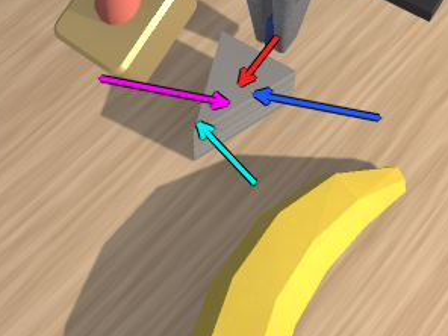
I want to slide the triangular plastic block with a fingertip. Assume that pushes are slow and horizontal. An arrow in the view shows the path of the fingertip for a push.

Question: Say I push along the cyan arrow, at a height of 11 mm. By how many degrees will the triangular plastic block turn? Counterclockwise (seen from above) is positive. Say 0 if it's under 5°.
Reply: -35
